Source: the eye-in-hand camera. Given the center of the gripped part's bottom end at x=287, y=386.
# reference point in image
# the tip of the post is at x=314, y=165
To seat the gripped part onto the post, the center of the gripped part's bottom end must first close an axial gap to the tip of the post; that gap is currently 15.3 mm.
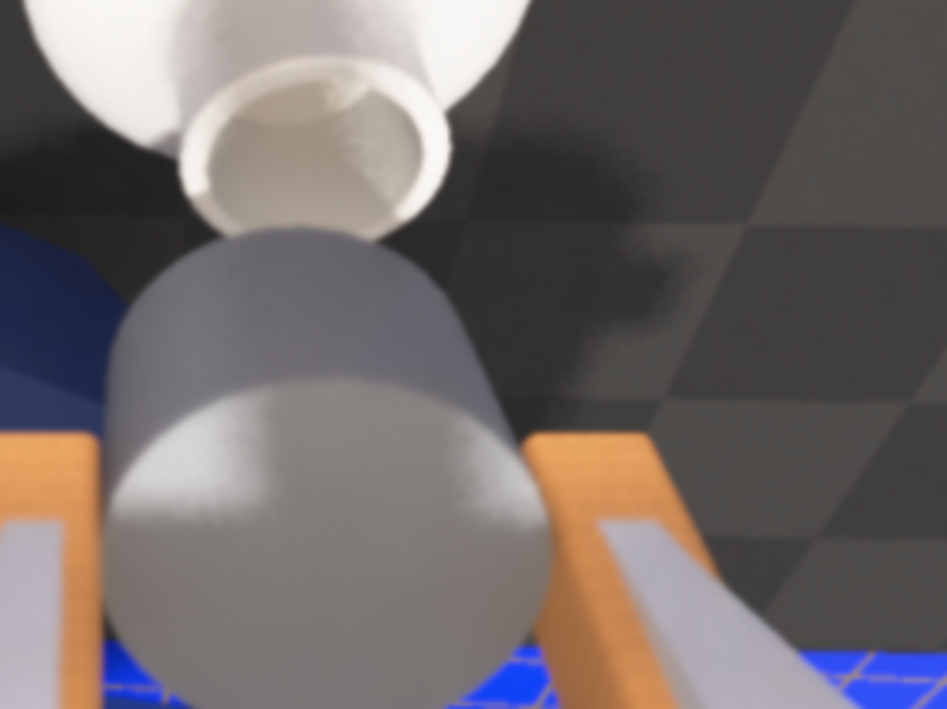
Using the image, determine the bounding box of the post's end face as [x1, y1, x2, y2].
[187, 64, 444, 254]
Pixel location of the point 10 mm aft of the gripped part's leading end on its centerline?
x=303, y=468
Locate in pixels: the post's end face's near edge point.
x=300, y=66
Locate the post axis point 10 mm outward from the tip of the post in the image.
x=331, y=254
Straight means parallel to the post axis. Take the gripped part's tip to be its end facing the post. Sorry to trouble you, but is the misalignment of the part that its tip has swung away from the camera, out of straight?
Yes
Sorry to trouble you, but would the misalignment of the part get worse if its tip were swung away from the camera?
Yes
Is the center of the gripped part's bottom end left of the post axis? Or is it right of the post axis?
left
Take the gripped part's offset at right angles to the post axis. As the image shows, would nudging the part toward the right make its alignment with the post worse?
No
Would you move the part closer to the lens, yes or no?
Yes
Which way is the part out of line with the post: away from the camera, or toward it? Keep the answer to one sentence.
It is out of line away from the camera.
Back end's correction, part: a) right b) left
b
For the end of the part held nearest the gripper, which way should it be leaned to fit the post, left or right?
left
